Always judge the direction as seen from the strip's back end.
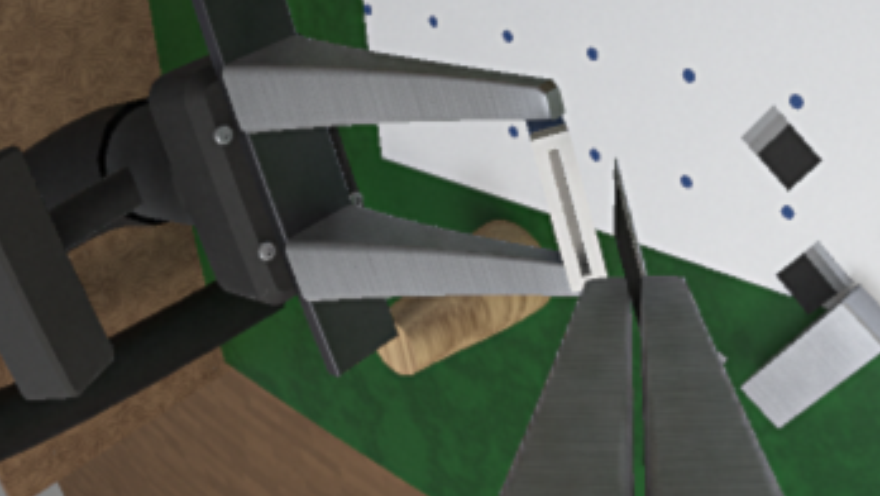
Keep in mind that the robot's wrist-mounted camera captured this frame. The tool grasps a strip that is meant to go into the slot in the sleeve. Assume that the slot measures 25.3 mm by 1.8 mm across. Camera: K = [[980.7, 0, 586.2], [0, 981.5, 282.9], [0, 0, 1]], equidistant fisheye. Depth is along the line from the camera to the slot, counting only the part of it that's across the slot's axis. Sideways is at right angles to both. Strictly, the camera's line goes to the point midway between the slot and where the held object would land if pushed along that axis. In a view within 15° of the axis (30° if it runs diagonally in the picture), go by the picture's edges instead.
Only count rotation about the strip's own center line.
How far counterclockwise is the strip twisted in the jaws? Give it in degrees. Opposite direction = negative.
12
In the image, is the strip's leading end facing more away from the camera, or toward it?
away
